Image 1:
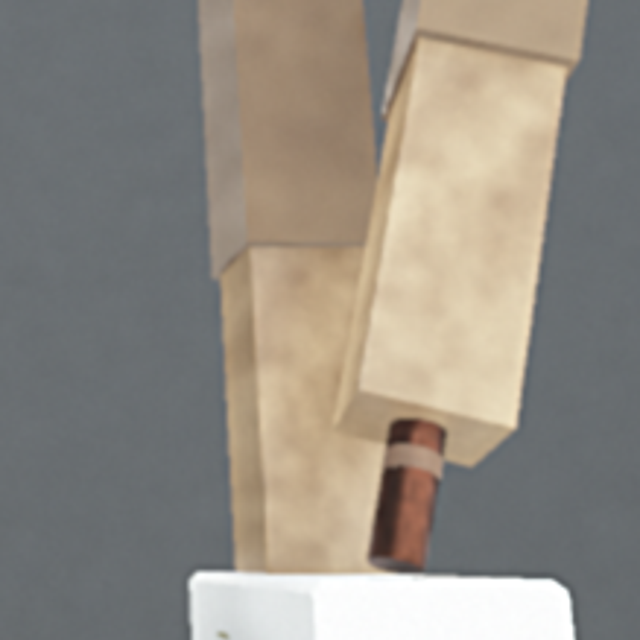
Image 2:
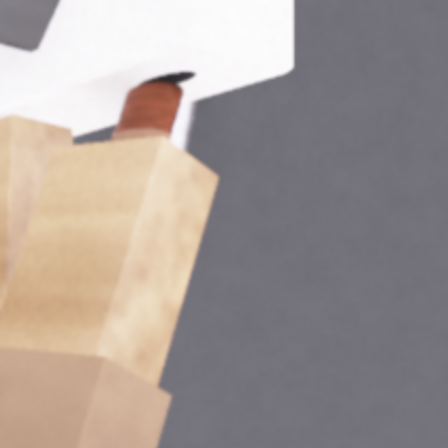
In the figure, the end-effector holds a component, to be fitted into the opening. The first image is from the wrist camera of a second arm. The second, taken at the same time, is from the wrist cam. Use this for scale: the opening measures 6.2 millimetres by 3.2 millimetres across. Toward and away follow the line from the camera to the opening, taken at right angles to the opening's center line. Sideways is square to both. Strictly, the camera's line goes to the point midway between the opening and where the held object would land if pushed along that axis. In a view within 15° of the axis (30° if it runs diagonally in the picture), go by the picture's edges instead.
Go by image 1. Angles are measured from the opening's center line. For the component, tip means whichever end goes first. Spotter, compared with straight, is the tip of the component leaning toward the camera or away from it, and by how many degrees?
Toward the camera, 8°

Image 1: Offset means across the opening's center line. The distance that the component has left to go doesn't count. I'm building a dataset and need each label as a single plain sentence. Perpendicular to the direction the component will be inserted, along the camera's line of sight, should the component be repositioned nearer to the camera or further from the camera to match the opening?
It should be repositioned nearer to the camera.

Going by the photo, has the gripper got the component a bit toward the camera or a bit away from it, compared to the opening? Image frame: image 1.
A bit away from the camera, 1 mm.

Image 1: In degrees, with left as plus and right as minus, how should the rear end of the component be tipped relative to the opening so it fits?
+14°
